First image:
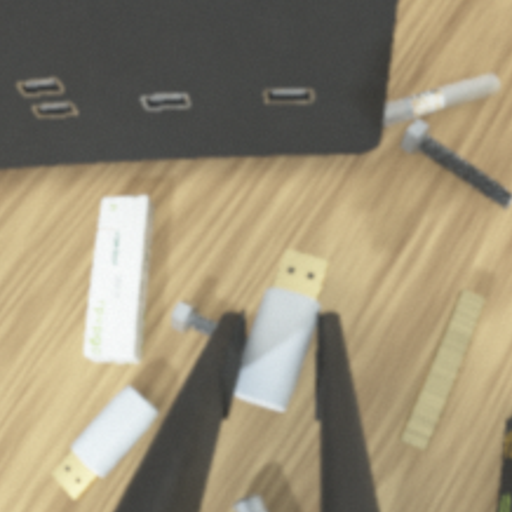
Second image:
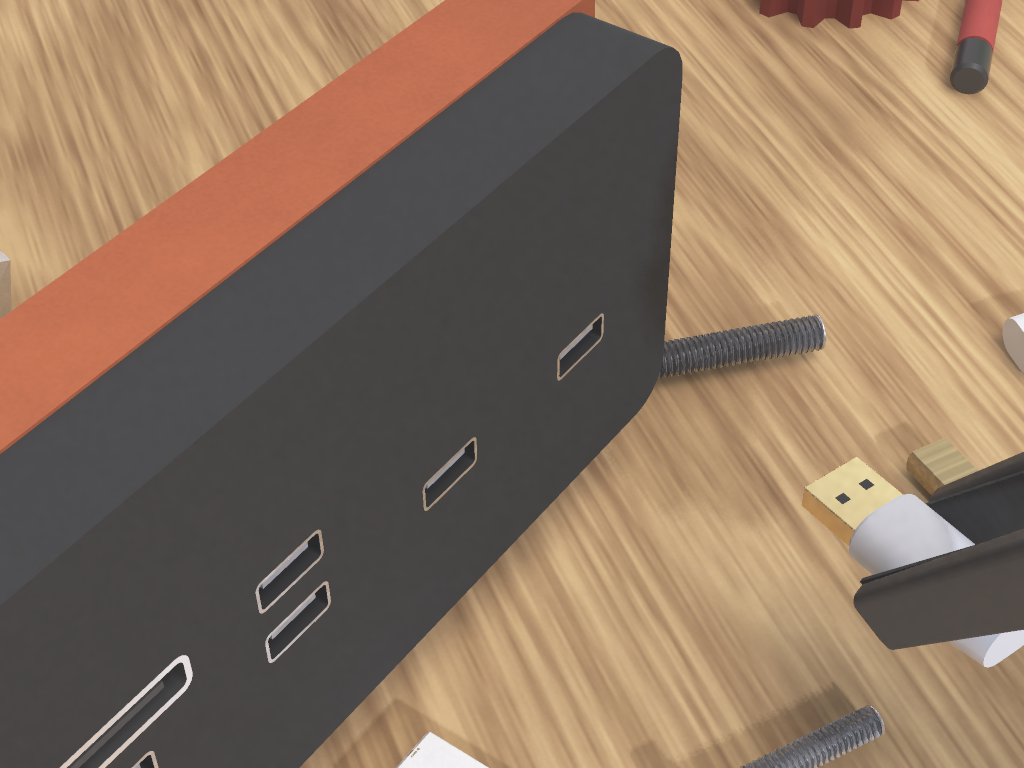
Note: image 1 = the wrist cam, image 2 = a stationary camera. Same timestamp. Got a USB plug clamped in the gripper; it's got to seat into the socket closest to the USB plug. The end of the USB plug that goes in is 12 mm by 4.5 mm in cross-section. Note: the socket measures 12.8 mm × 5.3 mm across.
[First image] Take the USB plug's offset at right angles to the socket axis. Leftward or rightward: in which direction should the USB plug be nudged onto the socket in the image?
Leftward

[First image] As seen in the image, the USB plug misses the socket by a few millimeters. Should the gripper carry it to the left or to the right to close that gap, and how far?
To the left, 5.6 mm

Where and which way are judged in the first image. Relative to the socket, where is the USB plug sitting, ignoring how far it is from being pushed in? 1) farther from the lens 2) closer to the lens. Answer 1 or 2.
1

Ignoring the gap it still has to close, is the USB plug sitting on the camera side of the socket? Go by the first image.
No

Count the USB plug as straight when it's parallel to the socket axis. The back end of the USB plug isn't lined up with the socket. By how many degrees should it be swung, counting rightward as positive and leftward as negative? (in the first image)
+17°

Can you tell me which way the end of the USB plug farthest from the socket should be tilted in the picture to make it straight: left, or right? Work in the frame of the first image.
Right

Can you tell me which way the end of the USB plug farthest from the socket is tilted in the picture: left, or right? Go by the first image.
Left
